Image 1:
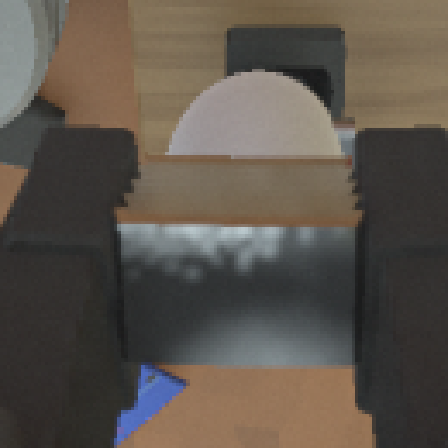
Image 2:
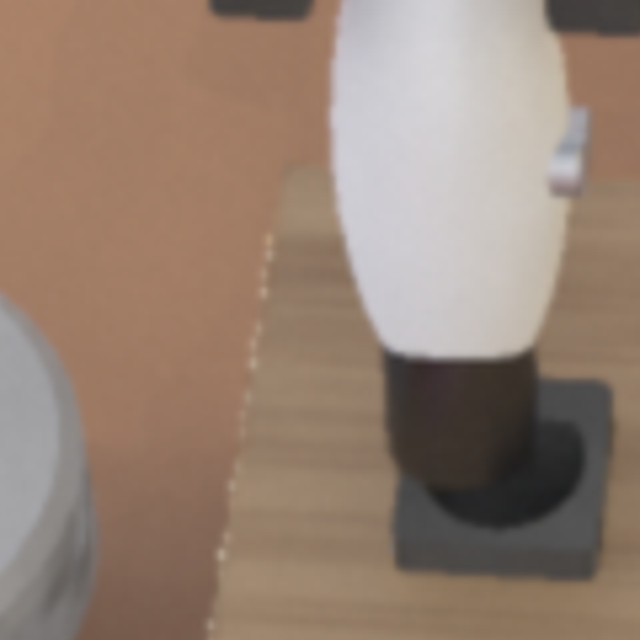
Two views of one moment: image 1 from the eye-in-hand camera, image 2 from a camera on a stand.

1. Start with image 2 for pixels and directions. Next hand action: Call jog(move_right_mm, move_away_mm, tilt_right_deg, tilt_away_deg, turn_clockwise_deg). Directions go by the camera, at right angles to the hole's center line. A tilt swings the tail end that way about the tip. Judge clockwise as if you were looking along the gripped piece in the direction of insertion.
jog(3.0, -0.7, -3, -20, 0)
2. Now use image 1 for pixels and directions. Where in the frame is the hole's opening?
(285, 92)
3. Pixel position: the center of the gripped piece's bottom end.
(263, 97)
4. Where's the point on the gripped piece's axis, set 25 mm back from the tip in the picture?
(257, 147)
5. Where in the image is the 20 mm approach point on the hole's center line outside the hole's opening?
(287, 180)
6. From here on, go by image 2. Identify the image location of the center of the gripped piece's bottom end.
(463, 446)
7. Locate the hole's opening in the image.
(502, 459)
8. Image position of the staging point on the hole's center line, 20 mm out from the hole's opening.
(488, 313)
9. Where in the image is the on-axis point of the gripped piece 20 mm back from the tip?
(454, 238)
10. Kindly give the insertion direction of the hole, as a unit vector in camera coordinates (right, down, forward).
[0.02, 0.65, 0.76]
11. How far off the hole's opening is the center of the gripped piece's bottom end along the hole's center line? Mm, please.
1 mm
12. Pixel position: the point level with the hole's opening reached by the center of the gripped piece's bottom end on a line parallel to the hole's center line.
(464, 456)
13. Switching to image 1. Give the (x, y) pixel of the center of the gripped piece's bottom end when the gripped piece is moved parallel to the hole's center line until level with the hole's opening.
(263, 92)
